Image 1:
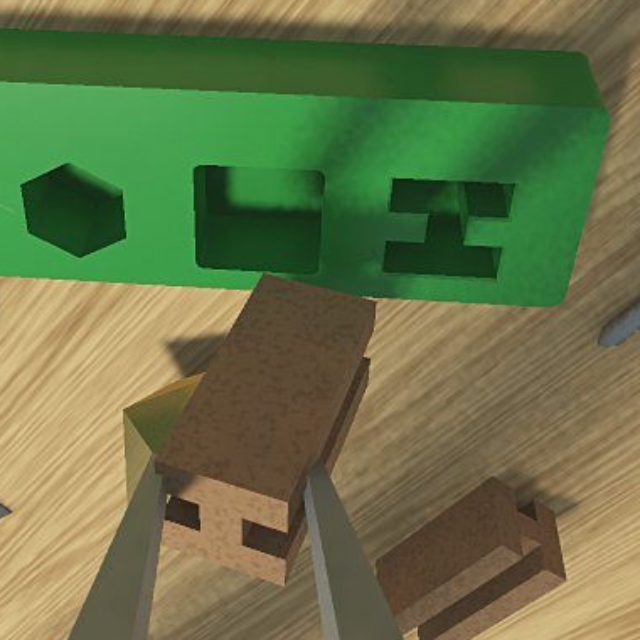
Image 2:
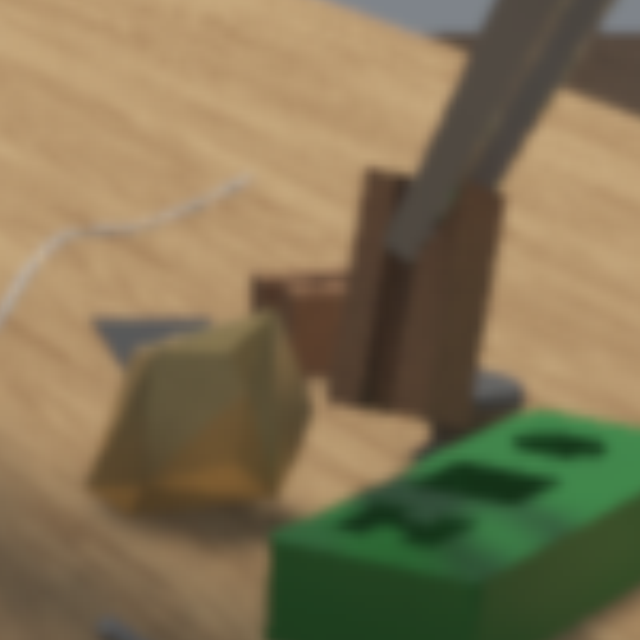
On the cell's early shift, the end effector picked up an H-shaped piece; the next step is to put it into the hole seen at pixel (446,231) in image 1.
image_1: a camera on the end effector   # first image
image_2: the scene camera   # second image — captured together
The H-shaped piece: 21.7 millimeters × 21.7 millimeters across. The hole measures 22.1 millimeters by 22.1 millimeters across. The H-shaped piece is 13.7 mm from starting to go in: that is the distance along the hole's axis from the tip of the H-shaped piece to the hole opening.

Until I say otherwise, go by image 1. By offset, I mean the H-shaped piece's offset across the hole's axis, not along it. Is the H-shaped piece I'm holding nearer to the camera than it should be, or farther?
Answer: It's farther than it should be.

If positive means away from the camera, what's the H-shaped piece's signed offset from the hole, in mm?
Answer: +12.0 mm

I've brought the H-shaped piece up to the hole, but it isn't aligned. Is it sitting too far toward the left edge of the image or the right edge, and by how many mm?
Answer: The left edge, 24.8 mm

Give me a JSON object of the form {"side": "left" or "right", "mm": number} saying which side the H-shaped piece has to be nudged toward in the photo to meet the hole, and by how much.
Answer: {"side": "right", "mm": 24.8}

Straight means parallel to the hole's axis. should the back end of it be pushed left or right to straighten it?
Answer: right

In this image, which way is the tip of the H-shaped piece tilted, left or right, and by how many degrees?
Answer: Right, 16.7 degrees

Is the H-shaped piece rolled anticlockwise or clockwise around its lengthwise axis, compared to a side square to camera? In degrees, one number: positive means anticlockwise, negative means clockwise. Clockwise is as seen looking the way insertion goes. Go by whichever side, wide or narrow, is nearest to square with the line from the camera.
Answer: 16.3
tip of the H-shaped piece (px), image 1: (316, 330)
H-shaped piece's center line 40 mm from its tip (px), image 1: (238, 489)
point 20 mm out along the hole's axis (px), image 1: (454, 299)
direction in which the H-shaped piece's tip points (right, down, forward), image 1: [0.37, -0.61, 0.70]
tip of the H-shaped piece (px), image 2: (397, 416)
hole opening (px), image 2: (404, 523)
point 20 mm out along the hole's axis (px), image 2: (411, 423)
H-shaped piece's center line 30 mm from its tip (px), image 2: (422, 267)
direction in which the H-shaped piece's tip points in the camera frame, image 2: [-0.17, 0.99, 0.00]
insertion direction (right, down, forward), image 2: [-0.07, 0.96, 0.27]
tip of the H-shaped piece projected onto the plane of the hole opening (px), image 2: (392, 483)
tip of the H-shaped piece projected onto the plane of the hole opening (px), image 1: (318, 284)

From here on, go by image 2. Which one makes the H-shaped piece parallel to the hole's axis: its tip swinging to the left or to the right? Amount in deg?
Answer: right, 5.7 deg

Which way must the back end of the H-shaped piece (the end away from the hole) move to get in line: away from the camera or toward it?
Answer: Toward it

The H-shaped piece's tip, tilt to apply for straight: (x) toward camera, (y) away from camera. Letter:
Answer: y
